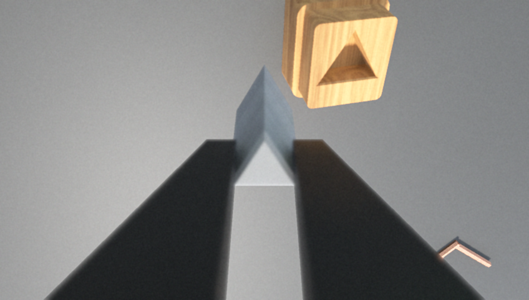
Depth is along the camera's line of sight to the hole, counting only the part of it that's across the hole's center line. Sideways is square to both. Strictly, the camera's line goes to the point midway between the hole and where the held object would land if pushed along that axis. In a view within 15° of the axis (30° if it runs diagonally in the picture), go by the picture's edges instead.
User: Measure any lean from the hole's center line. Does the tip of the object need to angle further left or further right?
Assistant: Further left

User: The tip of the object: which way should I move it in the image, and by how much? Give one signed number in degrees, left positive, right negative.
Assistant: 8°

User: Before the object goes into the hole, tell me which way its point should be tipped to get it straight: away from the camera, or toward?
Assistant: Toward

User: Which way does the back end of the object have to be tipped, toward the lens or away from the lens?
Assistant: Away from the lens

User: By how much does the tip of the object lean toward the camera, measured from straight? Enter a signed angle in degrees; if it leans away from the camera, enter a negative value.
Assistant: -16°

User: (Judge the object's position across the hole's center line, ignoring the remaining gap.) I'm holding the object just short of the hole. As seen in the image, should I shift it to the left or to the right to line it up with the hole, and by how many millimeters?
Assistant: To the right, 24.8 mm
